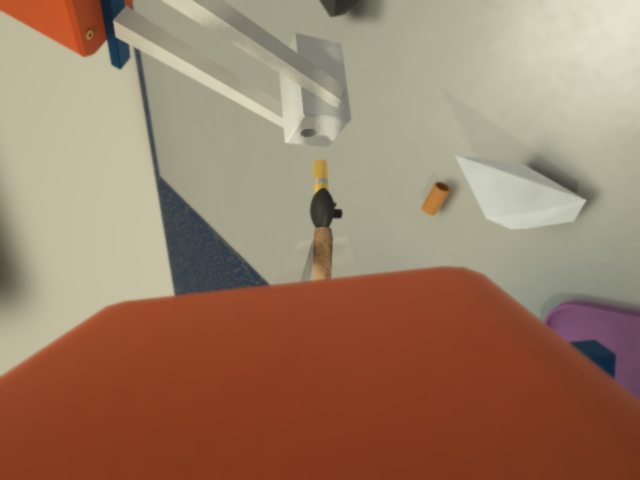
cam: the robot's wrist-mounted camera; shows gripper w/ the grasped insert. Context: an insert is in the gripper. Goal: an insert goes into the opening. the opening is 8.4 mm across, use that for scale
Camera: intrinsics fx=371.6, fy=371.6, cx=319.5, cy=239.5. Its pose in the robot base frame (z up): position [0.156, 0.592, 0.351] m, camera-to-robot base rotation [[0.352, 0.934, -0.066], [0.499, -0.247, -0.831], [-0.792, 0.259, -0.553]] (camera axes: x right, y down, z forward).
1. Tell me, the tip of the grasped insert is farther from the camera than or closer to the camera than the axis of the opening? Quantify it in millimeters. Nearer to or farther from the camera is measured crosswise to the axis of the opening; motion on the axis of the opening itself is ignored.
closer, 1.7 mm
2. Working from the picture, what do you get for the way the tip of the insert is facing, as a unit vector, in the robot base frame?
[-0.94, 0.03, -0.35]
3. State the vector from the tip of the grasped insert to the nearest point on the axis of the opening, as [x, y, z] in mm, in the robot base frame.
[-0.8, -3.8, 2.6]
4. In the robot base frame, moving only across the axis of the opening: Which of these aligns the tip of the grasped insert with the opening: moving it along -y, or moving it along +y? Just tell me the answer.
-y
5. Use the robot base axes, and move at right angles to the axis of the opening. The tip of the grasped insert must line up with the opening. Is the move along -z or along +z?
+z
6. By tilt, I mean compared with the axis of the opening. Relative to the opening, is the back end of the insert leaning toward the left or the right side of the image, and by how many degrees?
Toward the left side, 3 degrees
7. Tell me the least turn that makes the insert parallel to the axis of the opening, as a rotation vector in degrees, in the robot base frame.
[-1, 3, 2]
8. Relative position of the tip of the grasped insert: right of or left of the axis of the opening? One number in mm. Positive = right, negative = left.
4.4
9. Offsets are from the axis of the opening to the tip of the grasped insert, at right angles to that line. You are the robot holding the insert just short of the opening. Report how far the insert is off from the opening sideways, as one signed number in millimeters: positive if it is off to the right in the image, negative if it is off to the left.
+4.4 mm
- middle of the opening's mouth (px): [308, 133]
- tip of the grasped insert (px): [320, 162]
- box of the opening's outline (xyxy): [300, 128, 316, 137]
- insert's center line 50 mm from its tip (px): [324, 260]
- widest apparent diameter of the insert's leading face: 15 px
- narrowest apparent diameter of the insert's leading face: 6 px
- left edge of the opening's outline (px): [300, 133]
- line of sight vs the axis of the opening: 61°
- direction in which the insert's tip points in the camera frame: [-0.04, -0.97, 0.23]
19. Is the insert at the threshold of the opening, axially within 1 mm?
no
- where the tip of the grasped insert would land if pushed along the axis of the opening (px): [316, 130]
